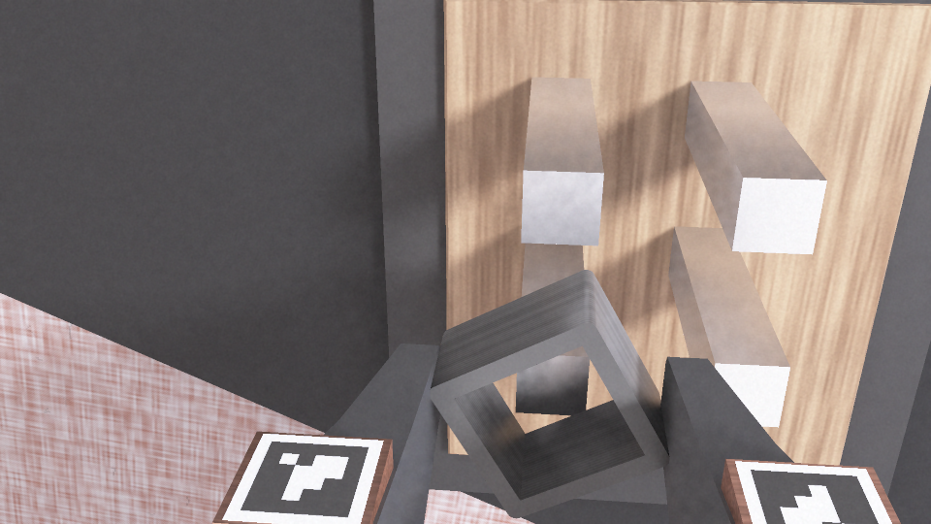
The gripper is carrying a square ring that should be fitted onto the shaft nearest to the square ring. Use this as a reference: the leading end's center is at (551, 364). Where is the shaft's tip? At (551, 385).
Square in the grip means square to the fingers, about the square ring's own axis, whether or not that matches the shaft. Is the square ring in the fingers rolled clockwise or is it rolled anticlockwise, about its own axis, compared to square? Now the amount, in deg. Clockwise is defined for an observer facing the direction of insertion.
anticlockwise, 30°
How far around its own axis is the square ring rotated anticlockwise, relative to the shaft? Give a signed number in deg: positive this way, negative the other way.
30
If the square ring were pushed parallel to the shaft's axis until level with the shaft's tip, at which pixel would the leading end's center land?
(551, 363)
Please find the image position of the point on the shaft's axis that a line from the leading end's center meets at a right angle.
(551, 387)
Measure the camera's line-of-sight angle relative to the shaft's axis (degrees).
34°
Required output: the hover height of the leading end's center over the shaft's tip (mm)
0.5 mm
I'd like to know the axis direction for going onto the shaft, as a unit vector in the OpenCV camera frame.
[0.09, -0.44, 0.89]
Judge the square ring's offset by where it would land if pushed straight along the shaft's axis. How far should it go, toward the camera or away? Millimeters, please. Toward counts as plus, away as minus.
-4.8 mm
